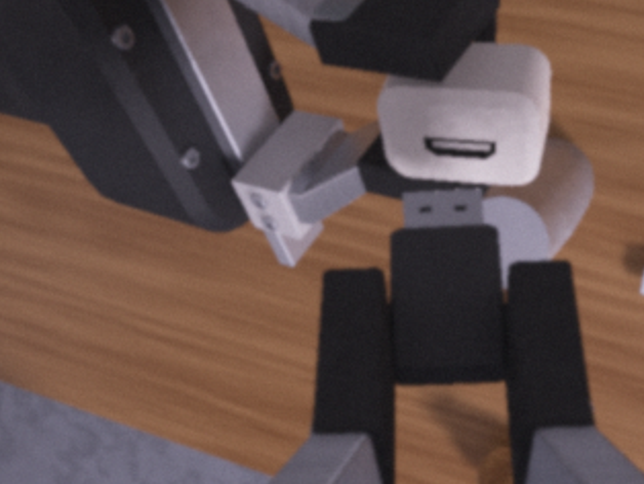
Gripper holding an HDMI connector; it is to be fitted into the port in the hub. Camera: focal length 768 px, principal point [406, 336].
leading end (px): [442, 198]
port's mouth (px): [460, 148]
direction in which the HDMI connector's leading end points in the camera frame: [-0.01, -0.87, 0.49]
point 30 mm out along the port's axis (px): [425, 267]
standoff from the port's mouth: 15.1 mm
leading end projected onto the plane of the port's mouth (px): [459, 141]
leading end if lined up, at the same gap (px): [443, 205]
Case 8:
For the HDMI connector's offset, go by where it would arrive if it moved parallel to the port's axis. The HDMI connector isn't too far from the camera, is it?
No, it isn't.
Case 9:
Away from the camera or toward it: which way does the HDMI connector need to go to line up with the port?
away
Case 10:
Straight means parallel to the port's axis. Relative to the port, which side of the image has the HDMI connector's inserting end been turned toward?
Left
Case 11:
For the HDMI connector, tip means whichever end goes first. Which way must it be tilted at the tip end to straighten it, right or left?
right
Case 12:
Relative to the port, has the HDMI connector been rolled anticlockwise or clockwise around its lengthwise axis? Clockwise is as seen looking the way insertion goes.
clockwise
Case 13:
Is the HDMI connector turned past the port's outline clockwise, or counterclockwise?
clockwise
